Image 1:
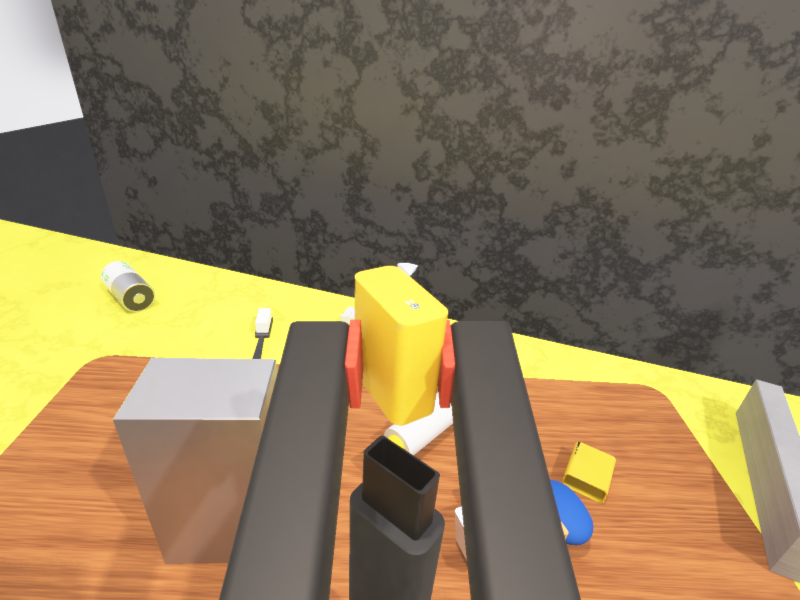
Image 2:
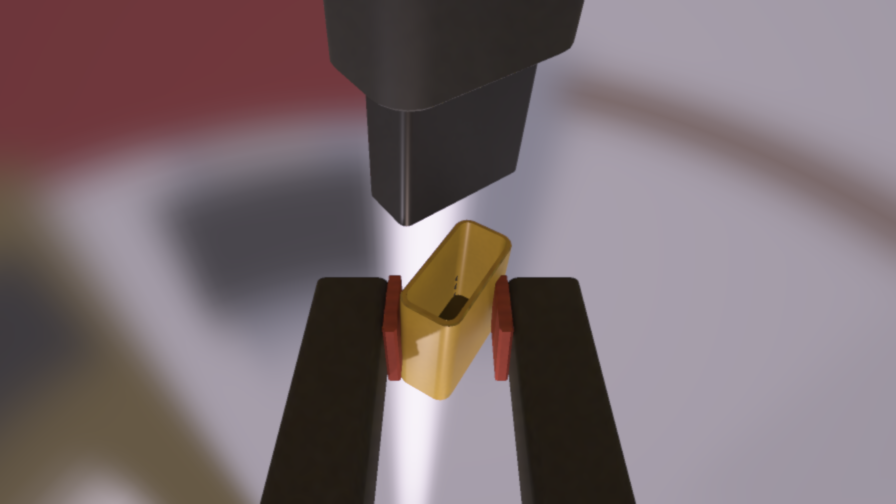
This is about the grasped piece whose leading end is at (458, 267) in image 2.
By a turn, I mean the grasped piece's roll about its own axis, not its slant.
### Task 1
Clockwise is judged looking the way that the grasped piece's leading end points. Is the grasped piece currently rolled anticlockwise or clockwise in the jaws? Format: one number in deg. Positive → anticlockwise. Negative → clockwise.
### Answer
30
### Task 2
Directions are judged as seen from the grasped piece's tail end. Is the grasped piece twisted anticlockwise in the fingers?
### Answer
Yes
